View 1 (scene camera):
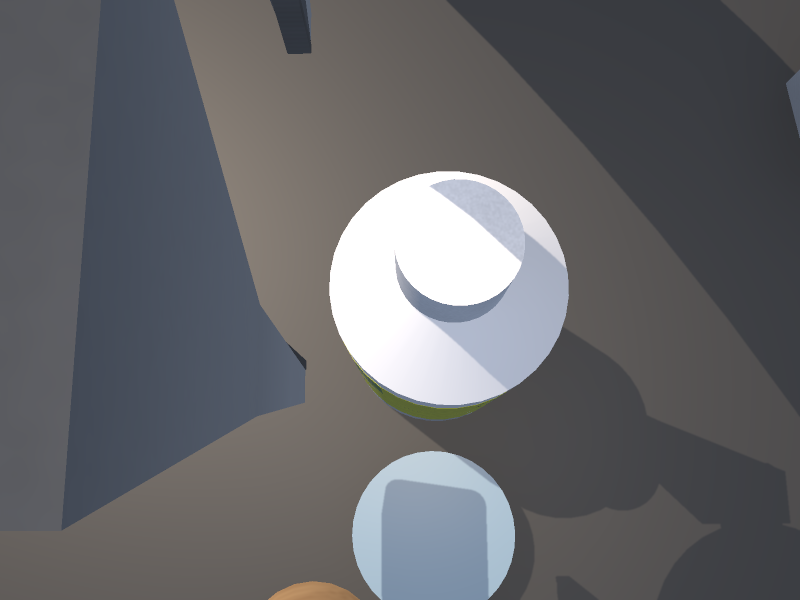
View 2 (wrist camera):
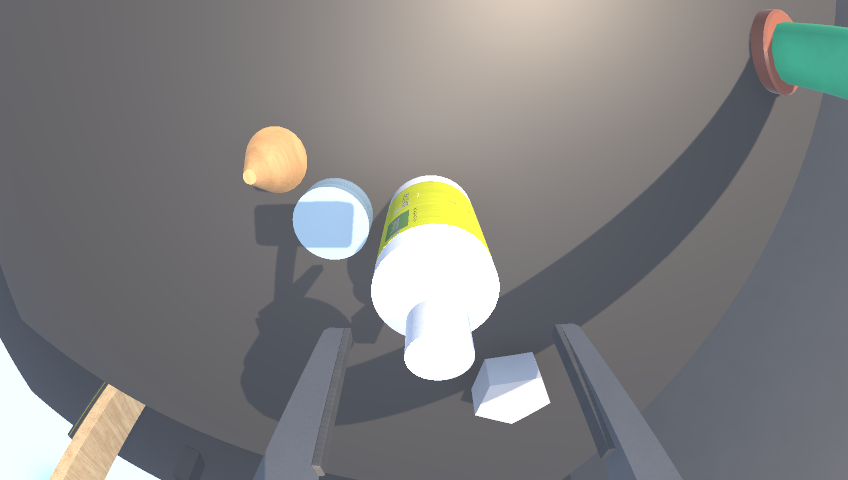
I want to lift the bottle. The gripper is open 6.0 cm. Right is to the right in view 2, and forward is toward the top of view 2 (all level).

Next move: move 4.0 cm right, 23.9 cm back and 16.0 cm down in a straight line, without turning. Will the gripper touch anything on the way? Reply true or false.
true
